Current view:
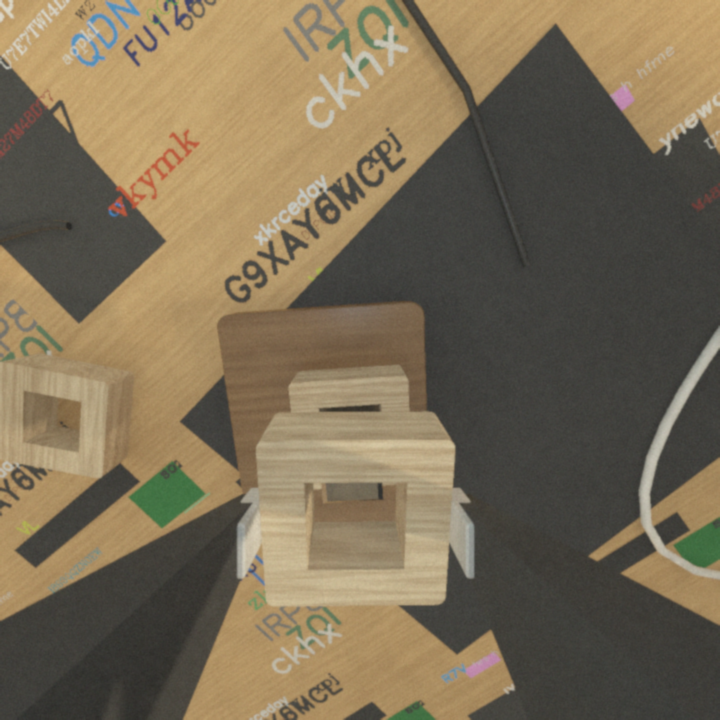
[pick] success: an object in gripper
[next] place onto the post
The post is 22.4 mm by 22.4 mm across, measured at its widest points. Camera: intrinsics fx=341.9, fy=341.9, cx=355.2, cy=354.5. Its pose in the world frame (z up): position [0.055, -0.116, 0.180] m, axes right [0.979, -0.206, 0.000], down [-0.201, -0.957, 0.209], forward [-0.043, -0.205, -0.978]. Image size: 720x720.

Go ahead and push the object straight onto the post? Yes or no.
No. Twist the object 4° counterclockwise, as seen from its rear end. Then push it straight on.

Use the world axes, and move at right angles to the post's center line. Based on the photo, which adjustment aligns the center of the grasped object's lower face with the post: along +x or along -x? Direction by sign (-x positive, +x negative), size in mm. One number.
2

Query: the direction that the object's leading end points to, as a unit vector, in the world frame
[-0.01, 0.00, -1.00]

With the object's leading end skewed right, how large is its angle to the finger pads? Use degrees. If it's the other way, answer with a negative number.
-1

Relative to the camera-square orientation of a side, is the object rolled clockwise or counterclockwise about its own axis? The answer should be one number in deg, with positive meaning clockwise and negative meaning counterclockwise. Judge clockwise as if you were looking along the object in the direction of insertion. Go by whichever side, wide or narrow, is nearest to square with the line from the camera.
1

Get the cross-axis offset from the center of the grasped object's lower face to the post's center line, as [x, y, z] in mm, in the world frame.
[-1.6, -0.6, 0.0]

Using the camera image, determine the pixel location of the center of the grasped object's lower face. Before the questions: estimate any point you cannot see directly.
[355, 485]

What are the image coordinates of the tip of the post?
[351, 477]

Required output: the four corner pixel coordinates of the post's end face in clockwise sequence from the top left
[322, 455], [375, 451], [378, 498], [327, 501]

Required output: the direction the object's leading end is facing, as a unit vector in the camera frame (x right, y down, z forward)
[-0.01, -0.21, 0.98]

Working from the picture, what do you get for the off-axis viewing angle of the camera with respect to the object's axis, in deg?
33°

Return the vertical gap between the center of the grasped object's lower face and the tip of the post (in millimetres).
7 mm

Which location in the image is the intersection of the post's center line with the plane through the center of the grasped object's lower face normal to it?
[350, 487]

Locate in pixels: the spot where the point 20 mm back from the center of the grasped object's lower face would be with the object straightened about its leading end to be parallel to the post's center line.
[354, 526]

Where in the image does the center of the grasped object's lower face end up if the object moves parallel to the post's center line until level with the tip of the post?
[355, 474]
